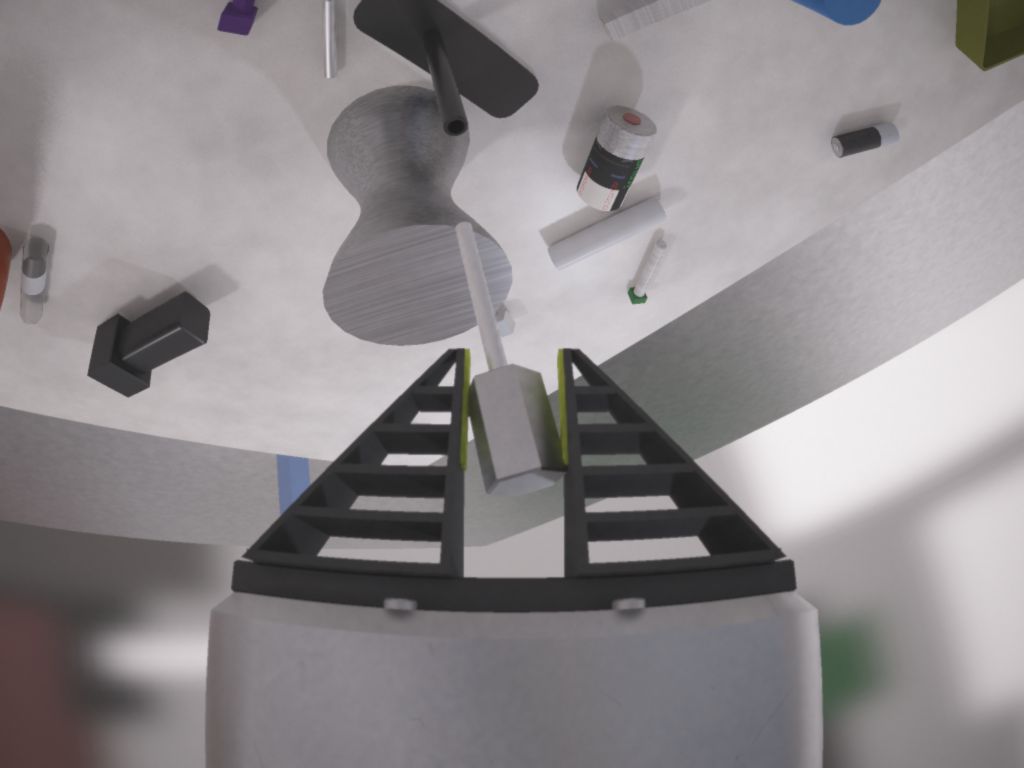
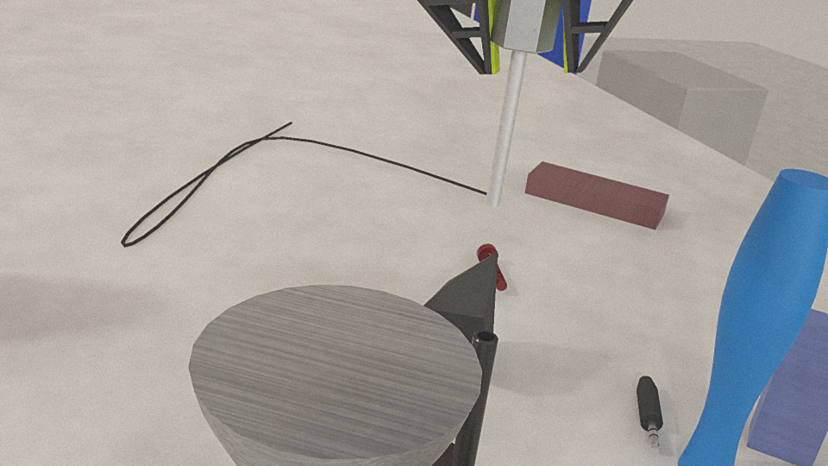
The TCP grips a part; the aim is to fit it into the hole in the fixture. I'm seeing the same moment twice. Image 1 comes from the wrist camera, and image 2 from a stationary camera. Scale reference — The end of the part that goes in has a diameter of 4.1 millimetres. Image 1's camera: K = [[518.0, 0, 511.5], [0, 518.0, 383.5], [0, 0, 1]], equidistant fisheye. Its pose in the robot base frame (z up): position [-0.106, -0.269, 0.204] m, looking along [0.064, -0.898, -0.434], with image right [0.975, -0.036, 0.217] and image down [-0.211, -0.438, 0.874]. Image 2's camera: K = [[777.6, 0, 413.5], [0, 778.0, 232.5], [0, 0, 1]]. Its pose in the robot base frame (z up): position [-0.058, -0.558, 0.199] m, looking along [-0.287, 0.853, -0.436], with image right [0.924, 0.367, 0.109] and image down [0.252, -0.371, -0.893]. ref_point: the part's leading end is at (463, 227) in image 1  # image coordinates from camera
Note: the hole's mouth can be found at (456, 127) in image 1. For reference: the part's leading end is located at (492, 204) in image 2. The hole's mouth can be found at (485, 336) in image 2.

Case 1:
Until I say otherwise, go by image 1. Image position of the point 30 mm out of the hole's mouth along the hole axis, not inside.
(473, 189)

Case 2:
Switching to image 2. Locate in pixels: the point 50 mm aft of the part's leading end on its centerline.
(525, 22)

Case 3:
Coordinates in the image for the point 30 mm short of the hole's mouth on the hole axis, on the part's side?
(501, 247)

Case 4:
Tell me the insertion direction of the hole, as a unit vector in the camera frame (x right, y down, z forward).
[-0.11, 0.89, 0.44]

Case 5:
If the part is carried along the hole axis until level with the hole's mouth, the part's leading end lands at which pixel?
(470, 332)

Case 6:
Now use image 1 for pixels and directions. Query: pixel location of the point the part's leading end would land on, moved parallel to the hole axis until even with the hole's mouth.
(441, 131)

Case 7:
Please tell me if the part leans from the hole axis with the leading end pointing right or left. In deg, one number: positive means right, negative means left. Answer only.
-0.5

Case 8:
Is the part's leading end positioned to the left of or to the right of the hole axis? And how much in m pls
left, 0.0046 m

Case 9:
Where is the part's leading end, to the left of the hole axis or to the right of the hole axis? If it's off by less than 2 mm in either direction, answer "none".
left

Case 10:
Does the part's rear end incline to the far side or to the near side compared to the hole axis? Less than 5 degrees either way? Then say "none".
none

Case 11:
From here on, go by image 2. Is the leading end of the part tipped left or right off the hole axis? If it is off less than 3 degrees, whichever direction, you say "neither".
neither

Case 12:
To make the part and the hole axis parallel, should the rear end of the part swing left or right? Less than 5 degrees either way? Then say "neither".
neither
